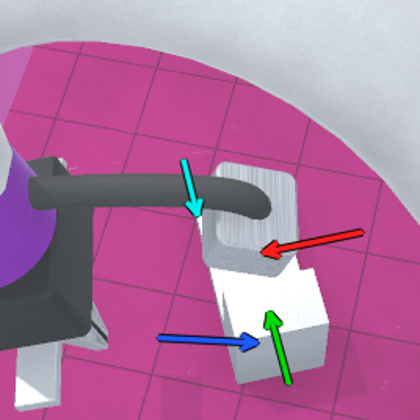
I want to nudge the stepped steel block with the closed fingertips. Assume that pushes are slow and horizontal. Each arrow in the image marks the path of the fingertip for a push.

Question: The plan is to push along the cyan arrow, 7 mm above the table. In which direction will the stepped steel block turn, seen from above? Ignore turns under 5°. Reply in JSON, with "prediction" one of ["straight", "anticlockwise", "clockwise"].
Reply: {"prediction": "straight"}
